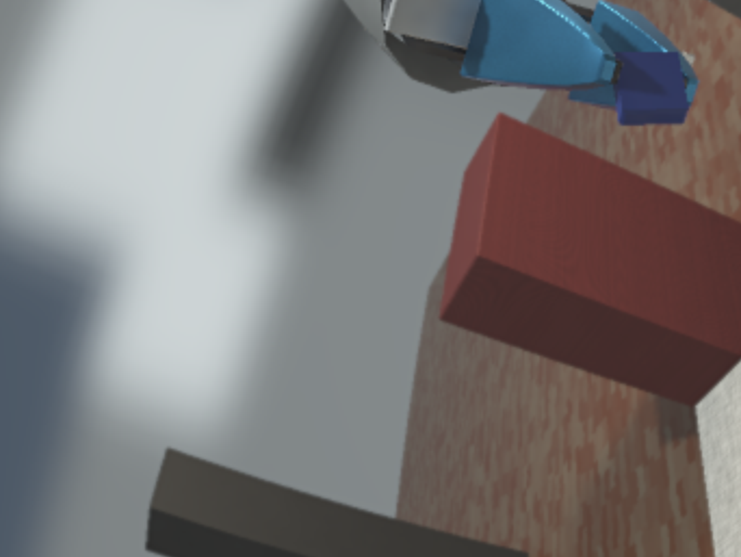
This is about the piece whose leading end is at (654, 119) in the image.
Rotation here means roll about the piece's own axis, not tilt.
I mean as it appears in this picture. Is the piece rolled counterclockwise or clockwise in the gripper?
counterclockwise
